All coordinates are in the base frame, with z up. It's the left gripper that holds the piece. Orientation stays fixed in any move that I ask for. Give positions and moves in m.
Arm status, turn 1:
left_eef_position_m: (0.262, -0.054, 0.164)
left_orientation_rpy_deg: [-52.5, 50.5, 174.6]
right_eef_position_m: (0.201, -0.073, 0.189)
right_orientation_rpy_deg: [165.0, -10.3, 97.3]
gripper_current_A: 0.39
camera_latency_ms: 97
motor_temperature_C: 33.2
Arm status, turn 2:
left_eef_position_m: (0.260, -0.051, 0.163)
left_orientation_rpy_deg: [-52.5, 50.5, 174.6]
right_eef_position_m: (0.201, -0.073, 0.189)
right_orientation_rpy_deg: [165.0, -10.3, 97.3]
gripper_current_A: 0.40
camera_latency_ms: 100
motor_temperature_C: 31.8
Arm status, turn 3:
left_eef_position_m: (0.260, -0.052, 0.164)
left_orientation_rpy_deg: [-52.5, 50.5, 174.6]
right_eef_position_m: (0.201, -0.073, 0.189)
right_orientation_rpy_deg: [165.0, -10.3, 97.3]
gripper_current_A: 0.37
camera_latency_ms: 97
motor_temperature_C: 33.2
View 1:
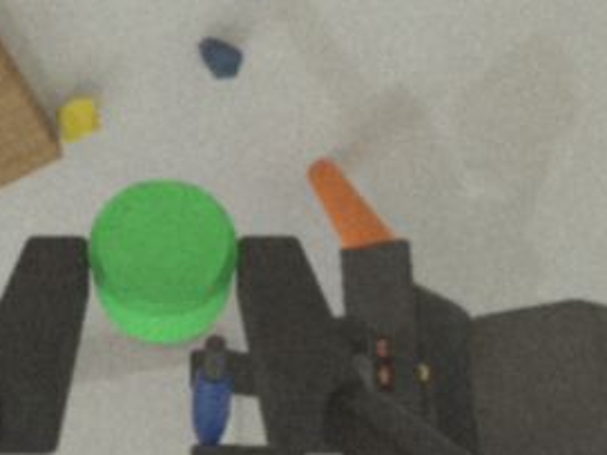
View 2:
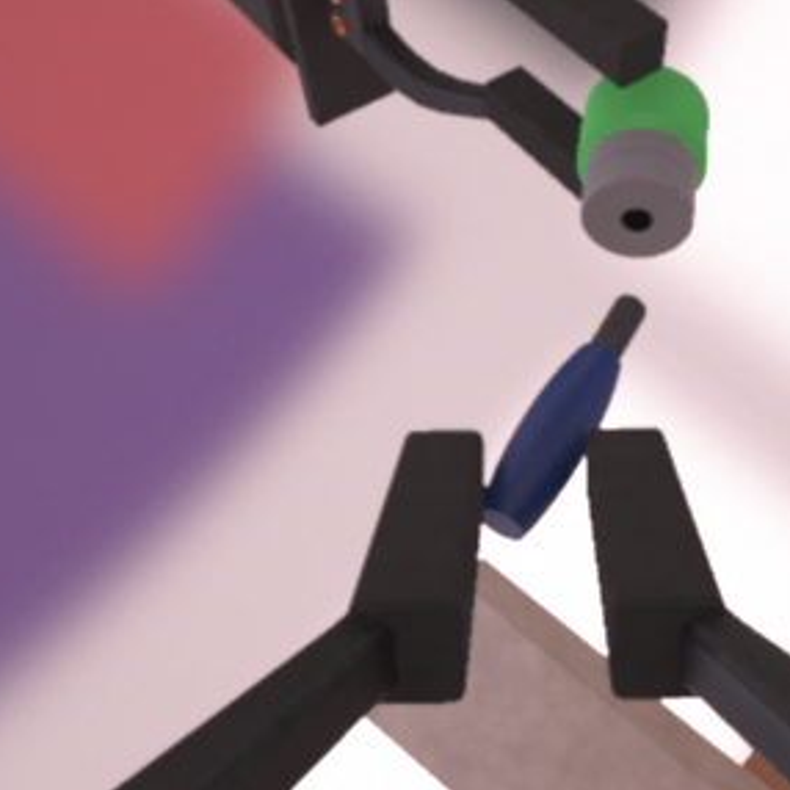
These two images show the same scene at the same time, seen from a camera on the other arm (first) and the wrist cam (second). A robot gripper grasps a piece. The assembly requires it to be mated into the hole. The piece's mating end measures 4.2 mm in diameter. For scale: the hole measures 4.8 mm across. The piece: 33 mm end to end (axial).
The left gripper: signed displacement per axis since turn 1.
(-0.002, 0.002, 0.000)

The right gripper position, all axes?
(0.201, -0.073, 0.189)
